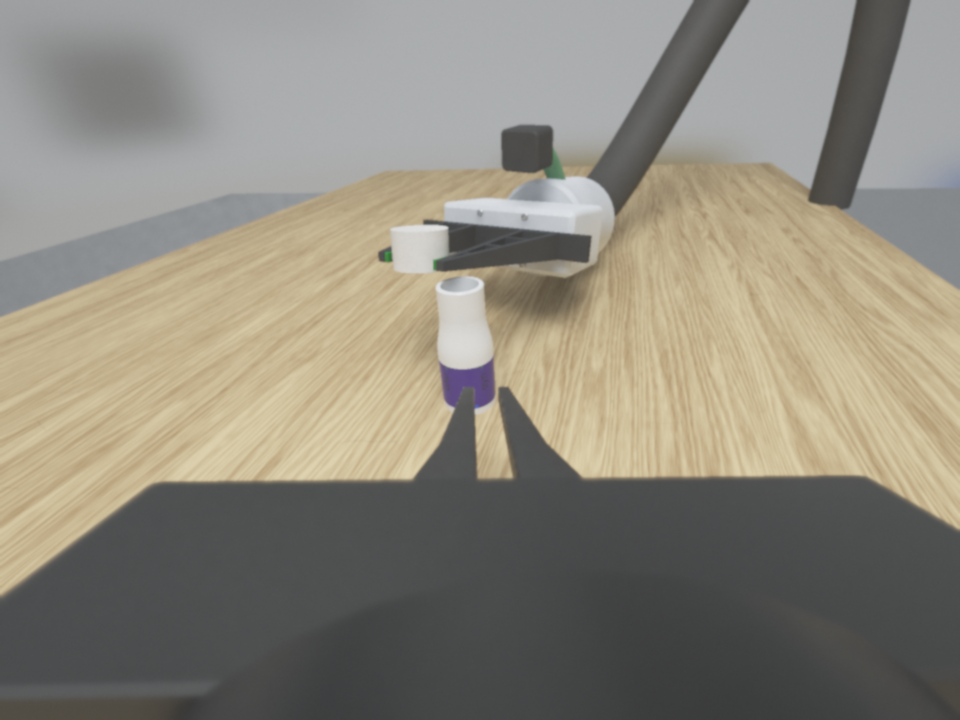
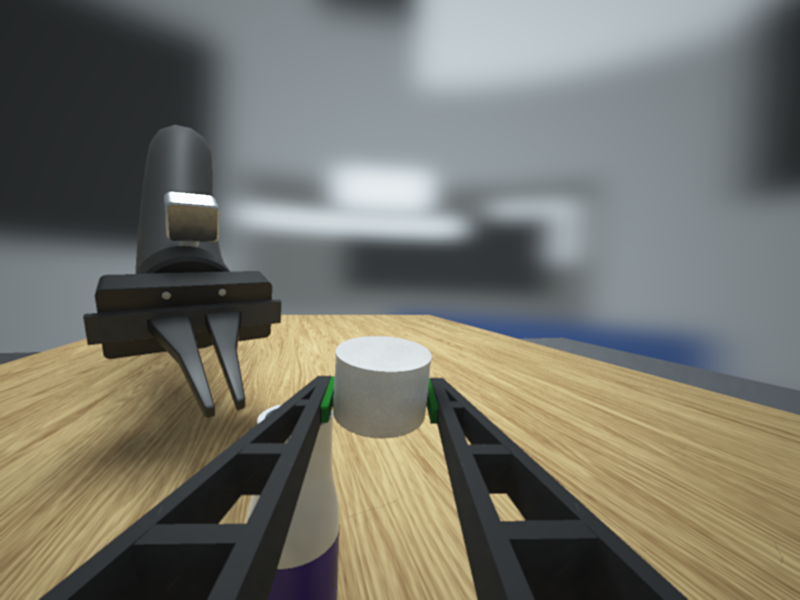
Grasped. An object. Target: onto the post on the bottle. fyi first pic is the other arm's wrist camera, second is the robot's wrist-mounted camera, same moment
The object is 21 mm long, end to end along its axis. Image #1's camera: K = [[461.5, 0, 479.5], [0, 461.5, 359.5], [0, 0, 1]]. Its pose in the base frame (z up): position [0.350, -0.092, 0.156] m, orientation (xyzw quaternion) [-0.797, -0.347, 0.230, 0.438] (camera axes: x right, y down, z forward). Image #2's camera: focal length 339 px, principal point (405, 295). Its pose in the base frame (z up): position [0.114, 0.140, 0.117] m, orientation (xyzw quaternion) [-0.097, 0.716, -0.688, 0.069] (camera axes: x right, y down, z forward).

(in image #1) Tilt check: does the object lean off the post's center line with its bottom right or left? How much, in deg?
Left, 3.6°

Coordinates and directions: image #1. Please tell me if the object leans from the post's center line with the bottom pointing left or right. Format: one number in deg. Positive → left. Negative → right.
3.6

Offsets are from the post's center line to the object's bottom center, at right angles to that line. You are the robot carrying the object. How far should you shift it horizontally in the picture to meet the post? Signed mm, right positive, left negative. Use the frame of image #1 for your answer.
+18.5 mm

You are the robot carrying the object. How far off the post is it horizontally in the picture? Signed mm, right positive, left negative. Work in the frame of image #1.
-18.5 mm

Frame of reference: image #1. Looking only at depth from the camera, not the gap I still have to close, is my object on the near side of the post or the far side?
It's on the far side.

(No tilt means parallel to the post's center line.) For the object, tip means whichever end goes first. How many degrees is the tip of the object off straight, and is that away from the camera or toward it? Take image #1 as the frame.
8.3°, toward the camera
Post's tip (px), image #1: (459, 284)
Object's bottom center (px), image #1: (421, 268)
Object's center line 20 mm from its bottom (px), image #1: (419, 229)
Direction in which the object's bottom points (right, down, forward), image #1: [0.02, 0.93, 0.38]
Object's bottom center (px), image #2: (379, 411)
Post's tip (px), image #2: (296, 414)
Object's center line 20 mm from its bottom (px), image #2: (384, 353)
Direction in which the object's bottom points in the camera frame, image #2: [-0.09, 0.98, 0.19]
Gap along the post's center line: 3.3 mm
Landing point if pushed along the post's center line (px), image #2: (379, 421)
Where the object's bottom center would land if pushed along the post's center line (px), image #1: (422, 274)

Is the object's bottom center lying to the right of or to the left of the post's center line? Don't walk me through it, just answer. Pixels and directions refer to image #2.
Right

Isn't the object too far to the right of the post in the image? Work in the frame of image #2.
Yes
